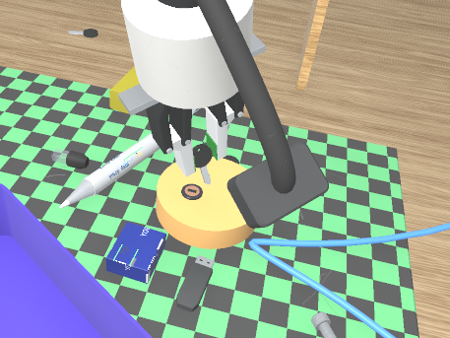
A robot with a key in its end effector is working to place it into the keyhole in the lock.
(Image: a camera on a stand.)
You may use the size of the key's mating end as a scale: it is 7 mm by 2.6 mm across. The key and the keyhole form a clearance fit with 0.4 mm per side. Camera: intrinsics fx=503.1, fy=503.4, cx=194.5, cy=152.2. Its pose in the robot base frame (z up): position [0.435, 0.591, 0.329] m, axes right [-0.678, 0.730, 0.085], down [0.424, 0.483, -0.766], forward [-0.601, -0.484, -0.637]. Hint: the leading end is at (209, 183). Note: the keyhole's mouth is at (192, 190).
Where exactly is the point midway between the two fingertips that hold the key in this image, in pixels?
(201, 159)
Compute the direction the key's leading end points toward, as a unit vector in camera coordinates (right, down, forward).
[0.25, 0.79, 0.56]
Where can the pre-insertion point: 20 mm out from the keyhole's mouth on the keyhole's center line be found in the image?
(194, 173)
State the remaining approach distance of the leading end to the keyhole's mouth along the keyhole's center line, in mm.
9.1 mm
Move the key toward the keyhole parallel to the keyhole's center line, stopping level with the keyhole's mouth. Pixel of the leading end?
(207, 191)
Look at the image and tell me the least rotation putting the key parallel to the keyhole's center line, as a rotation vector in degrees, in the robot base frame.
[-17, -10, 0]
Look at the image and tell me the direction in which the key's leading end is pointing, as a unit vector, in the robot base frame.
[-0.17, 0.29, -0.94]
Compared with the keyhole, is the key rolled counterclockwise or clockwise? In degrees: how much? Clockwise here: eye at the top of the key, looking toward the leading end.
Can't tell exactly from this view: somewhere between 16° counterclockwise and 59° counterclockwise. A closer look or another angle would help.
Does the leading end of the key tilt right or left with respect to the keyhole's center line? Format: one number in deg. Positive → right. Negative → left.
19
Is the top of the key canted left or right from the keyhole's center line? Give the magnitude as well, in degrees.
19° left
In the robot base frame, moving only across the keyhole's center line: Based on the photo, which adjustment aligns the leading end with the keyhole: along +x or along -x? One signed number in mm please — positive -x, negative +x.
-10.1
